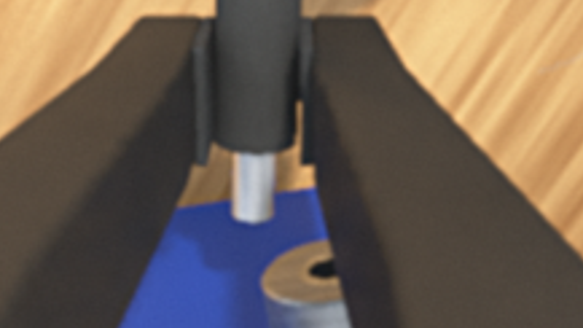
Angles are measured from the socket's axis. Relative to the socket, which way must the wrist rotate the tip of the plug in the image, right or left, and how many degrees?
Right, 10.8 degrees
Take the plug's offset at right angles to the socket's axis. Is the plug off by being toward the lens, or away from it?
Away from the lens, 3.8 mm.
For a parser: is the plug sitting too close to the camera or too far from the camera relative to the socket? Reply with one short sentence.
It is too far from the camera.
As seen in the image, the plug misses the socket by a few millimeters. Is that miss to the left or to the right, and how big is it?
To the left, 9.0 mm
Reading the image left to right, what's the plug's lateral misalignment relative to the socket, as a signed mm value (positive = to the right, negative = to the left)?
-9.0 mm
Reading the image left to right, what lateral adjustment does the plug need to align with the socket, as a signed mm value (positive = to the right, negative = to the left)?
+9.0 mm
